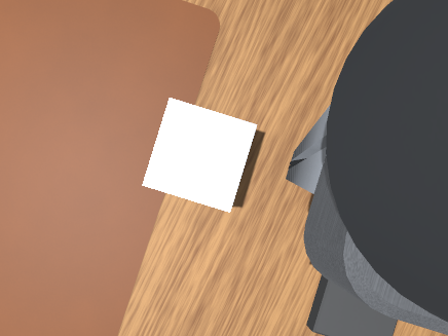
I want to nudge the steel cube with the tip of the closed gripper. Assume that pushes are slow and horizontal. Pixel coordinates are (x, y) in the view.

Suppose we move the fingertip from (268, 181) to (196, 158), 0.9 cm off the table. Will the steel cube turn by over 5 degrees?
No.
